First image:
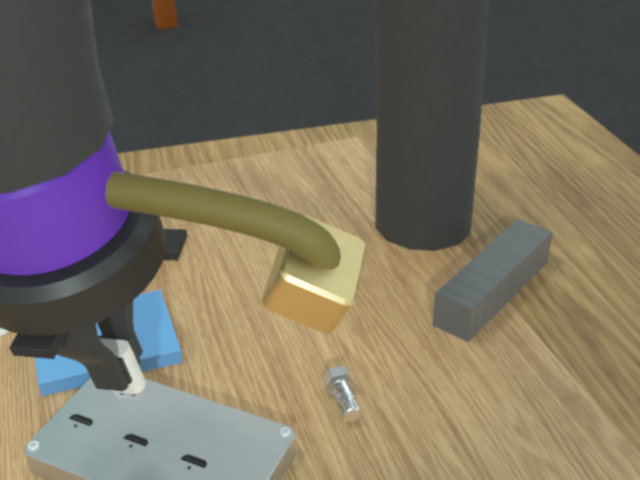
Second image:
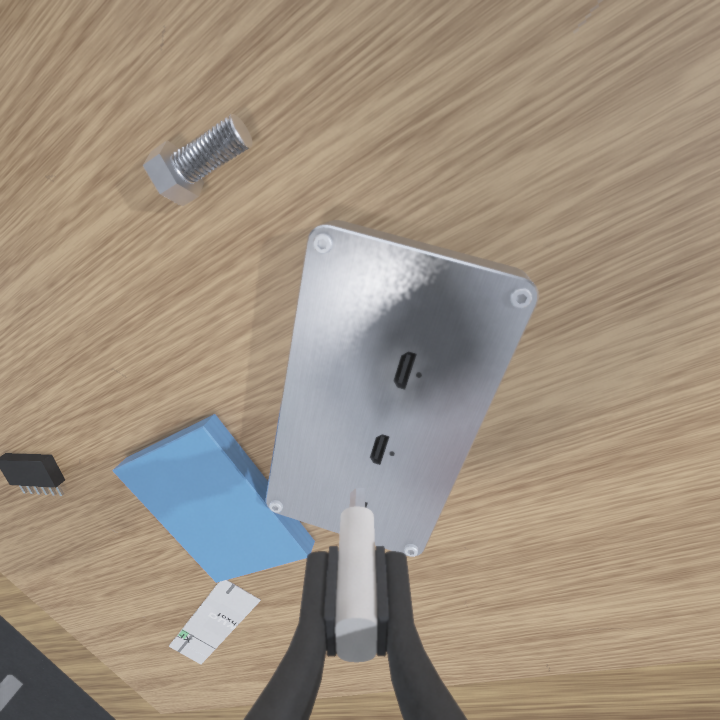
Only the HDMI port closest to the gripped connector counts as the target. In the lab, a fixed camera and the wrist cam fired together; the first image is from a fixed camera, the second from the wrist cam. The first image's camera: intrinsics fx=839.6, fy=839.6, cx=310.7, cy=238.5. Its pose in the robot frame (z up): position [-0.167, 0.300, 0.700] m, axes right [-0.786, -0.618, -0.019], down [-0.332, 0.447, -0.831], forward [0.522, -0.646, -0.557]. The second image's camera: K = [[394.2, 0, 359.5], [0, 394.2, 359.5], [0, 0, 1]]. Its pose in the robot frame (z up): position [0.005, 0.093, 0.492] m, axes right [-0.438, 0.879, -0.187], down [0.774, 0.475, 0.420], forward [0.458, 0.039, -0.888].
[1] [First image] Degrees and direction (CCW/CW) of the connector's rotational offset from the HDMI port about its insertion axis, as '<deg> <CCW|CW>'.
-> 13 CCW

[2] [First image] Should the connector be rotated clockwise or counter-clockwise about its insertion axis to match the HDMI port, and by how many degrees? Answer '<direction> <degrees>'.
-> clockwise 13

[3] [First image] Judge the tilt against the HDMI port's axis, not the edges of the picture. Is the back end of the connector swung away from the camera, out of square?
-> No

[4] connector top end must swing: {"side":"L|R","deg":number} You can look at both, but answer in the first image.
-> {"side":"R","deg":9}

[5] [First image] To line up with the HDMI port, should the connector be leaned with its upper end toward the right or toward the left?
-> Its upper end should be leaned toward the right.

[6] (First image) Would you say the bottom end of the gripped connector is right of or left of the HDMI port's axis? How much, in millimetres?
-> Right, 1.6 mm

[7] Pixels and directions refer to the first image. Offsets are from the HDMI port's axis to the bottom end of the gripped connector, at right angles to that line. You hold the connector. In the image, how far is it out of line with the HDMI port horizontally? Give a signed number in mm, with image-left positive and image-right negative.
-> -1.6 mm

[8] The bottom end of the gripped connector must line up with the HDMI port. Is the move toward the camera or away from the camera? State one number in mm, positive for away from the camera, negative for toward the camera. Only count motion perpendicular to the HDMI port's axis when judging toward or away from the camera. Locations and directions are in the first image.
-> -2.2

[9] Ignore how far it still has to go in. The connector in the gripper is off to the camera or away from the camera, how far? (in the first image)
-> Away from the camera, 2.2 mm.
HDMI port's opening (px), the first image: [136, 439]
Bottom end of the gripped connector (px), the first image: [131, 396]
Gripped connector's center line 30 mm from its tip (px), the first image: [114, 358]
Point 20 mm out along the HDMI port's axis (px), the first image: [131, 411]
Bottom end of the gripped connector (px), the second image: [357, 503]
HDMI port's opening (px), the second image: [378, 449]
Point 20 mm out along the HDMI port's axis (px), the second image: [370, 486]
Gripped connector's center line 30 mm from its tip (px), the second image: [356, 600]
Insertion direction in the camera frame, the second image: [0.19, -0.42, 0.89]
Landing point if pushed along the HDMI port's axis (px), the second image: [371, 447]
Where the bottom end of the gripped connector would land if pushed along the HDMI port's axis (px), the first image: [139, 435]

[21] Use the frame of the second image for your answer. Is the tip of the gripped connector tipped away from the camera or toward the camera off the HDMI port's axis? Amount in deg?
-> Toward, 2°
